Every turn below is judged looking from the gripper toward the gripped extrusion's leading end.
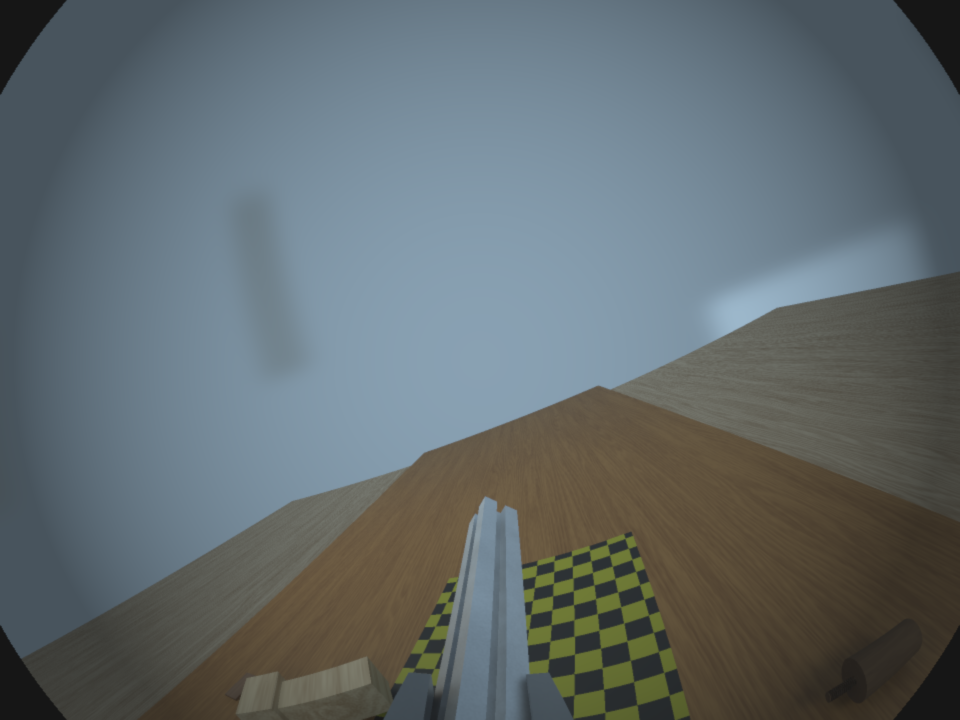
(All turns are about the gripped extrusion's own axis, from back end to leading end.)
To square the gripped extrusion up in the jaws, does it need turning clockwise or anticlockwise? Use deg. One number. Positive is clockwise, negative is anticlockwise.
-26
